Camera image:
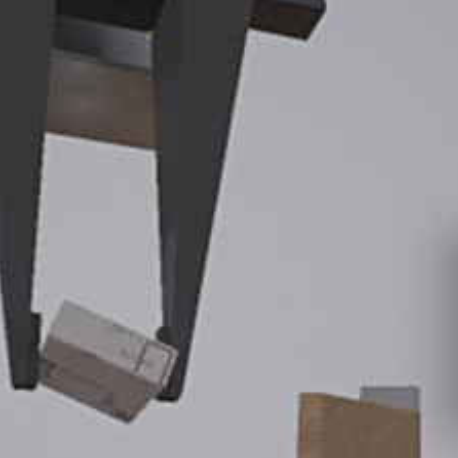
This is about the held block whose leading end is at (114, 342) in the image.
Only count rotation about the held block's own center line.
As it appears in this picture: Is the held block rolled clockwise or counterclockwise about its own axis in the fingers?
Clockwise
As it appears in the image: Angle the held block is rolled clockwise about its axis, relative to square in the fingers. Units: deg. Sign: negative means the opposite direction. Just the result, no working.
21
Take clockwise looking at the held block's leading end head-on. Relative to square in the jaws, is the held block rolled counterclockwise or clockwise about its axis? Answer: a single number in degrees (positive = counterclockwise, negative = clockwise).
-21
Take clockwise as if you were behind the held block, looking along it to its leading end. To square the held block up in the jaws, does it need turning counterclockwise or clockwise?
Clockwise
